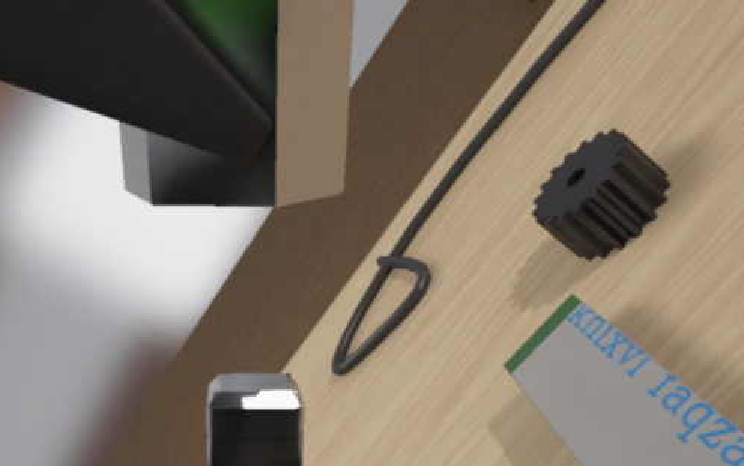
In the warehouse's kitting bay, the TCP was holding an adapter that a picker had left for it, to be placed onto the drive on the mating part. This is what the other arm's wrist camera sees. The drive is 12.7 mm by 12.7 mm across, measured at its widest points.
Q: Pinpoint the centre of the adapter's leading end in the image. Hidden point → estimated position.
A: (231, 193)
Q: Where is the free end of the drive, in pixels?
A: (254, 382)
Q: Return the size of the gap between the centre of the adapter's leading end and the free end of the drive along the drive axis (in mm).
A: 24.0 mm
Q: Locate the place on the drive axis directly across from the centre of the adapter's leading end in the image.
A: (253, 192)
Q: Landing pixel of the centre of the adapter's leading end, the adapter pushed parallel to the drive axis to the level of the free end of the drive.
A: (233, 379)
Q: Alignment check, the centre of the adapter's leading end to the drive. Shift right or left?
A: right
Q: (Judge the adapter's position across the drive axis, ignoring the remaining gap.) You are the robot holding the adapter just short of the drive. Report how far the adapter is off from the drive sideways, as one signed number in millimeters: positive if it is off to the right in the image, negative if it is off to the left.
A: -2.8 mm
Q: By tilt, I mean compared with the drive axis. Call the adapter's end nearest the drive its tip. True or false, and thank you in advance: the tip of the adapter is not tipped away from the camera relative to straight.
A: False
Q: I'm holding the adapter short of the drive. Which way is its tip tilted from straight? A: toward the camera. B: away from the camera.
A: B
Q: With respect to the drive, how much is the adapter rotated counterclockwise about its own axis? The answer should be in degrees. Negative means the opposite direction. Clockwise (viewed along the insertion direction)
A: -9.6
